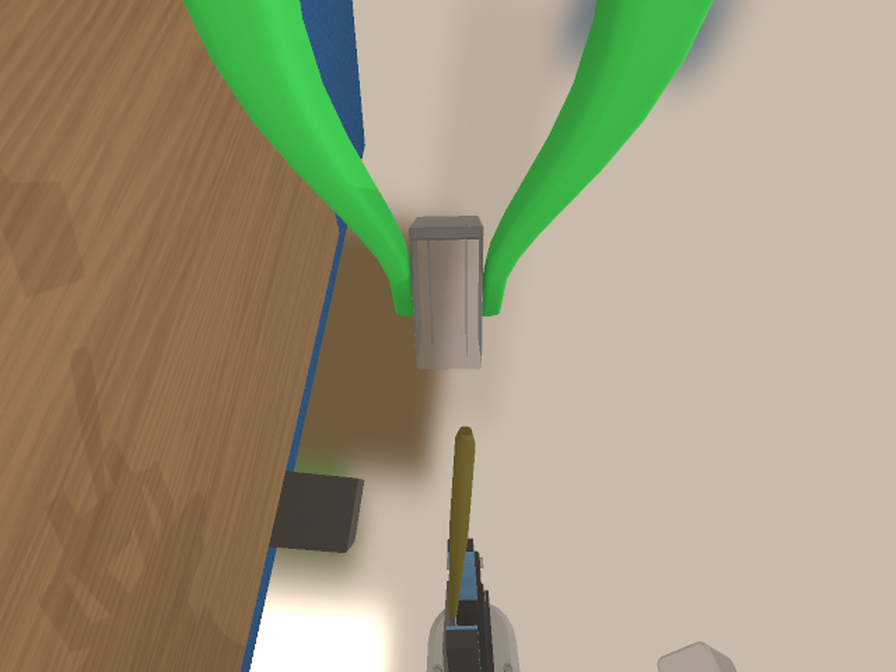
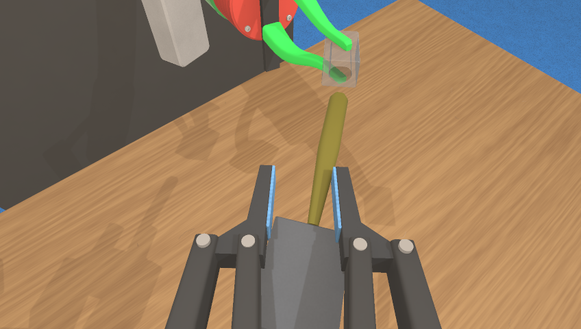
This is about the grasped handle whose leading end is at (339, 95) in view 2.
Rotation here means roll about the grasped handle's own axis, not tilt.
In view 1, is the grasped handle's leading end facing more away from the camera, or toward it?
toward
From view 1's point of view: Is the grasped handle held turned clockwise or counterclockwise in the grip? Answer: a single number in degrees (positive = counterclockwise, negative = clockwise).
4
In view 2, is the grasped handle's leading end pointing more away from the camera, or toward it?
away
